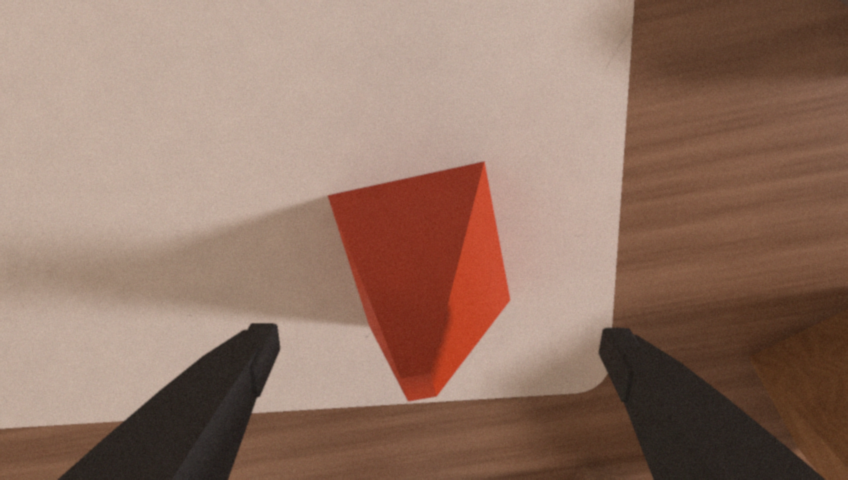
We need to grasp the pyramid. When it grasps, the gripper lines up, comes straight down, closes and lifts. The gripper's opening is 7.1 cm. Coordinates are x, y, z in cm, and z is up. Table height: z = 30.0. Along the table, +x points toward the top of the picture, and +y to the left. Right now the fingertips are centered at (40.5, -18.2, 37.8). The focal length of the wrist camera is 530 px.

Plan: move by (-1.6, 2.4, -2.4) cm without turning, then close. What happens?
It's held firmly, and lifts cleanly.

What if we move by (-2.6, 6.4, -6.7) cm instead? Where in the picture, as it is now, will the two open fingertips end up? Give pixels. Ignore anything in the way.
(159, 289) and (356, 291)

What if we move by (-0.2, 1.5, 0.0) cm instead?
(212, 342) and (530, 346)

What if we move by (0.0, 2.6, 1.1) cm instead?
(136, 367) and (485, 372)

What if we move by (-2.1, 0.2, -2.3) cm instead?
(301, 351) and (556, 355)
